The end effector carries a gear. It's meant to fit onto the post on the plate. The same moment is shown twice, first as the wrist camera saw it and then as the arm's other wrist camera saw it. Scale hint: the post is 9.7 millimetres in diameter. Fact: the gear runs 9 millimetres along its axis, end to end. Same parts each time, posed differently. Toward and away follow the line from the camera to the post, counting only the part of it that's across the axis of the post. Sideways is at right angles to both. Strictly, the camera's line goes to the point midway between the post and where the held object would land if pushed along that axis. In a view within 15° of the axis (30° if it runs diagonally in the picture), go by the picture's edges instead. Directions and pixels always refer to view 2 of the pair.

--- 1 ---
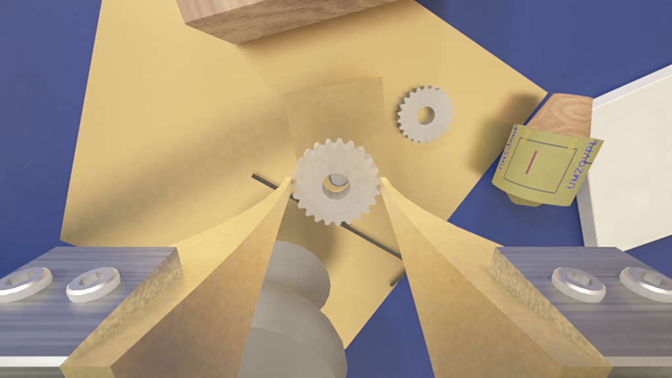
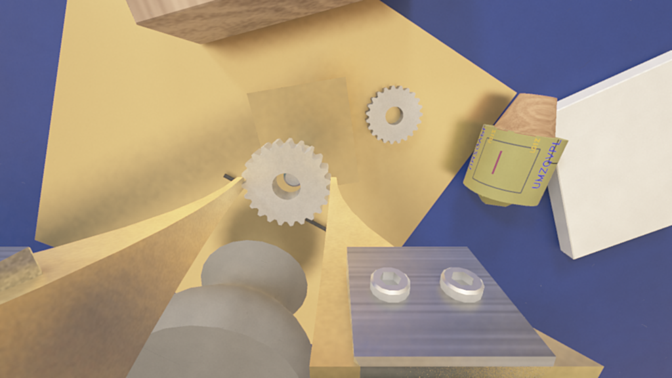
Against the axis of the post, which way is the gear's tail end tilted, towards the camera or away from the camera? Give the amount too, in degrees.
0°

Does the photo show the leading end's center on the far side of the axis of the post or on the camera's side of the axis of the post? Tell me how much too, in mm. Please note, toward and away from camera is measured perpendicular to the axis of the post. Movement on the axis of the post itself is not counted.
0.9 mm to the far side
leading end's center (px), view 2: (289, 179)
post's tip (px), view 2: (293, 177)

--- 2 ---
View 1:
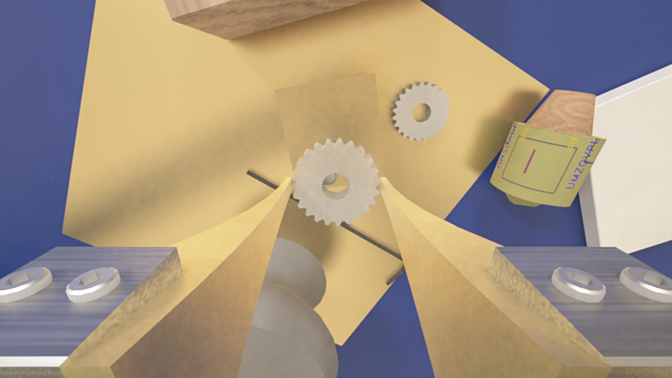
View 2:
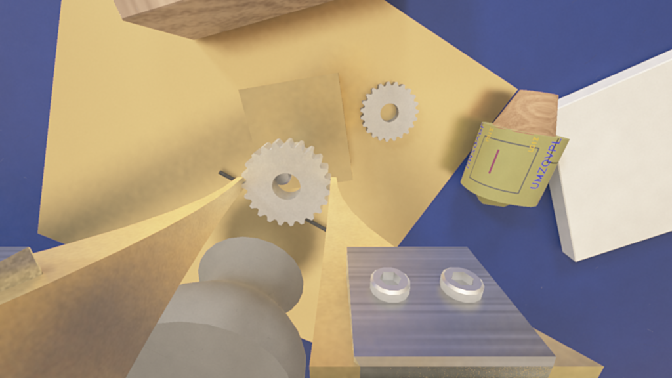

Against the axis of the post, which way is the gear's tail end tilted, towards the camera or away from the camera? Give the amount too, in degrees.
1° towards
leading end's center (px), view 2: (289, 179)
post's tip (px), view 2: (280, 176)

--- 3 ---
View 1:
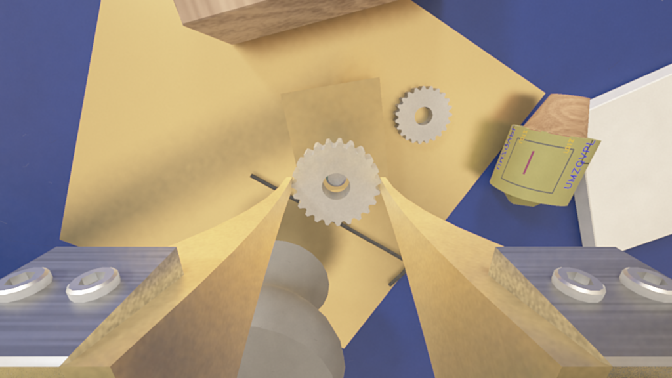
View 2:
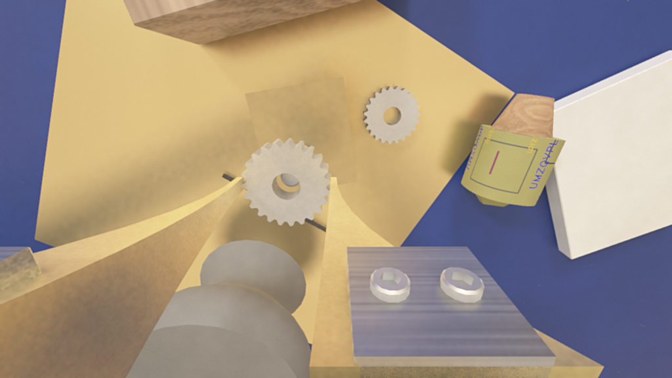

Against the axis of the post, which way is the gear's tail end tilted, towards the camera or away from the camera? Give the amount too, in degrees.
0°

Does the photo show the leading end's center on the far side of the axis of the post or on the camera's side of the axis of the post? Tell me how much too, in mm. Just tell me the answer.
0.0 mm
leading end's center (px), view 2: (289, 179)
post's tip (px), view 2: (290, 177)
